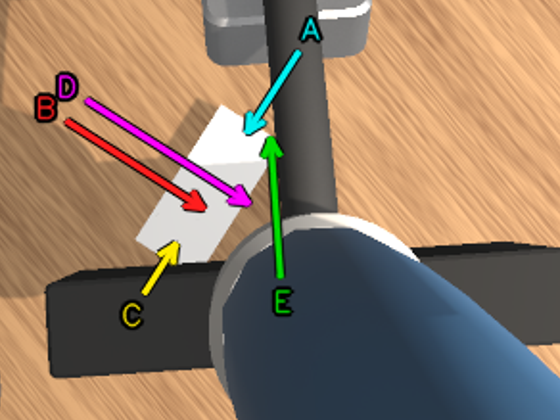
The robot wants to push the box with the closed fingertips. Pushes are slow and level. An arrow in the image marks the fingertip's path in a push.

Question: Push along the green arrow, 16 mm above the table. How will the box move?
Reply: It slides, and turns counterclockwise by about 20° (seen from above).
